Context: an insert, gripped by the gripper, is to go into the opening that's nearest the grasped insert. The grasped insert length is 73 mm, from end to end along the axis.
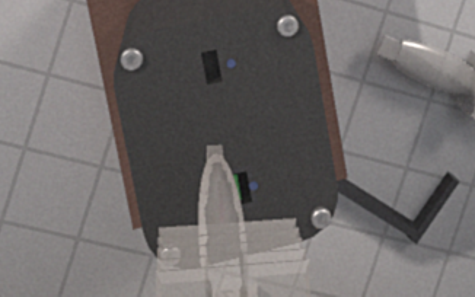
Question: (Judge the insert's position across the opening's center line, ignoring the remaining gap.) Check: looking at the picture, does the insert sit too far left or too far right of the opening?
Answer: Too far left
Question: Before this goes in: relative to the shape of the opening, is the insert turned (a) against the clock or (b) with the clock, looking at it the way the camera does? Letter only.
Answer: b
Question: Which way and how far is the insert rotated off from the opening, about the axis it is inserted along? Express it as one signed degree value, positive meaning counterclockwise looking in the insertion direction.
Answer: -10°
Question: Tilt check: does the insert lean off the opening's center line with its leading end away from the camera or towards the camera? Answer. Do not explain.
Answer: away
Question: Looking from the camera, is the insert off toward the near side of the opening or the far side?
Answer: Far side
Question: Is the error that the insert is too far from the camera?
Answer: Yes
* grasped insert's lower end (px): (214, 164)
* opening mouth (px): (211, 67)
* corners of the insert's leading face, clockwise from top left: (206, 145), (221, 144), (222, 183), (206, 183)
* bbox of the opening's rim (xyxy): [200, 49, 222, 85]
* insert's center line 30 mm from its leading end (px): (224, 261)
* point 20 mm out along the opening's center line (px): (217, 106)
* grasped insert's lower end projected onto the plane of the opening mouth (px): (206, 91)
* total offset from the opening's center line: 6.0 mm
